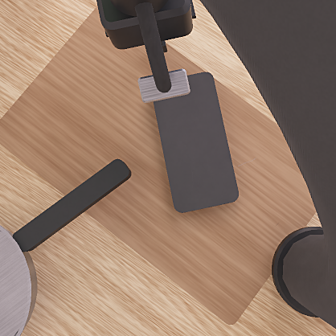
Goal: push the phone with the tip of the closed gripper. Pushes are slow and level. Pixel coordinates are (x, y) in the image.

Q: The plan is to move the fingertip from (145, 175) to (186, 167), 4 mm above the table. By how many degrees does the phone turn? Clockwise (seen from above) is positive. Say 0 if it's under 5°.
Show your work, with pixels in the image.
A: In the image, it goes mostly right.
The center of mass is at (194, 141).
The push's line passes below the center of mass.
Pushing right, below the center of mass, turns it counterclockwise.
Answer: -17
